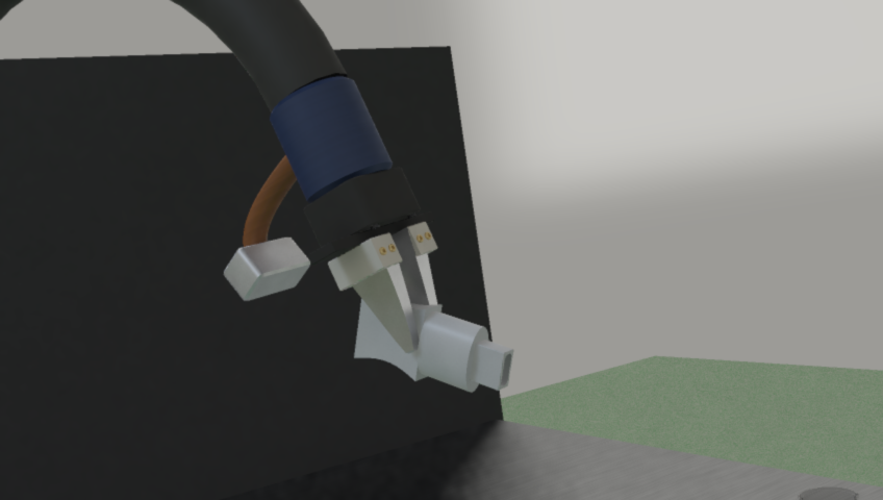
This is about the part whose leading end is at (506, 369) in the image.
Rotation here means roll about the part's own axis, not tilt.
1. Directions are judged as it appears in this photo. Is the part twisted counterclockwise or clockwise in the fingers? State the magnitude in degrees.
Clockwise, 5°

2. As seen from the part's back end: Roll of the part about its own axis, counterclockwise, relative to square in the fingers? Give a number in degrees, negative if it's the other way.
5

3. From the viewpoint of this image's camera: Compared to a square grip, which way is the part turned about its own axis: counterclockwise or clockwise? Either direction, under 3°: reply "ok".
Clockwise
